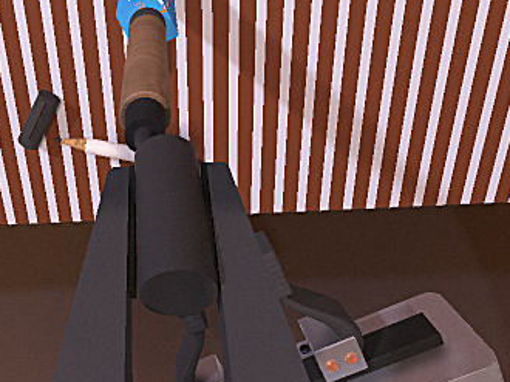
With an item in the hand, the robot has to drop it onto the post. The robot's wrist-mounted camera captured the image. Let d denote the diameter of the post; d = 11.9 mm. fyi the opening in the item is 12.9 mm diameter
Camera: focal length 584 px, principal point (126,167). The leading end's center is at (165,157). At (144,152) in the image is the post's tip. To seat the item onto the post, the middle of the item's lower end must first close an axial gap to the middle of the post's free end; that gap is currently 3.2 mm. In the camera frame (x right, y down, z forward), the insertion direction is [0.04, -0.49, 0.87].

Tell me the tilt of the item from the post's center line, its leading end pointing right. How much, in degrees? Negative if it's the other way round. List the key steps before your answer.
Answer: Leading end at (165,157)
30 mm back along its center line: (174,253)
If it were straight, that would be at (168,228)
The difference has a component of 6.5 px right
At about 4.89 px/mm, that's 6.5 / 4.89 = 1.3 mm
Its rear end leans asin(1.3 / 30) = 2° that way, so its leading end points left
=> -2

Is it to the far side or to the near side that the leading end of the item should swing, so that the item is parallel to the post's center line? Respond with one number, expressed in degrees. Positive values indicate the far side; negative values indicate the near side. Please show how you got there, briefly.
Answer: Leading end at (165,157)
30 mm back along its center line: (174,253)
If it were straight, that would be at (168,228)
The difference has a component of 27.5 px to the far side
At about 3.95 px/mm, that's 27.5 / 3.95 = 7.0 mm
Its rear end leans asin(7.0 / 30) = 13° that way, so its leading end points to the near side
=> 13

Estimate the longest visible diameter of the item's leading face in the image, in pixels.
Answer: 63 px

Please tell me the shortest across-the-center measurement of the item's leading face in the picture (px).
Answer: 46 px

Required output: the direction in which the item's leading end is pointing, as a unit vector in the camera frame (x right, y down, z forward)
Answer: [-0.01, -0.68, 0.74]

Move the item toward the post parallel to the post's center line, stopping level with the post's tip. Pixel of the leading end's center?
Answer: (165,151)
